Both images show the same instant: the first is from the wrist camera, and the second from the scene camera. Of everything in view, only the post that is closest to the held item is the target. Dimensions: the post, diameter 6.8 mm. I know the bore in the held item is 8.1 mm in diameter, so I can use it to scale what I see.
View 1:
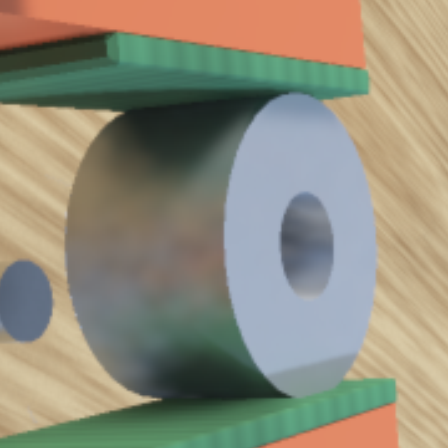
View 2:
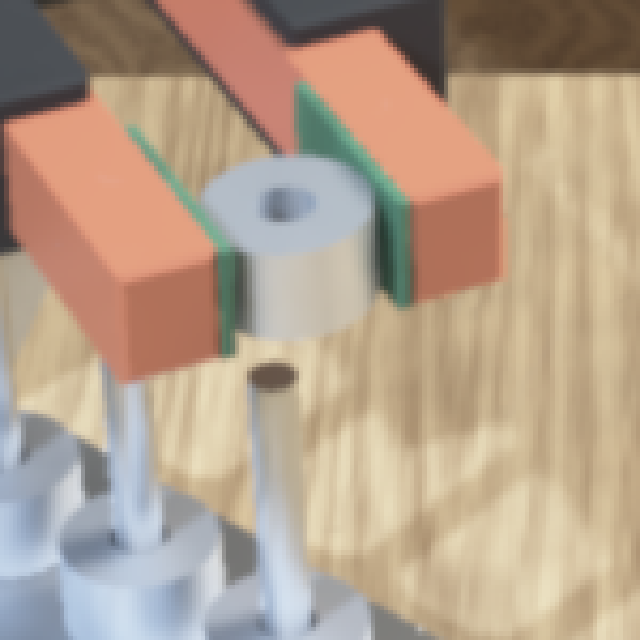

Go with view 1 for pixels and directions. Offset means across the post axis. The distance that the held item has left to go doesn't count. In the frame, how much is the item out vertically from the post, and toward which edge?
3.2 mm, toward the top edge
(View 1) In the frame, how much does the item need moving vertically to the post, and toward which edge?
3.2 mm, toward the bottom edge
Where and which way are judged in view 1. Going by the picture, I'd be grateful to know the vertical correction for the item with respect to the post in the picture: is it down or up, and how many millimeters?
Down, 3.2 mm
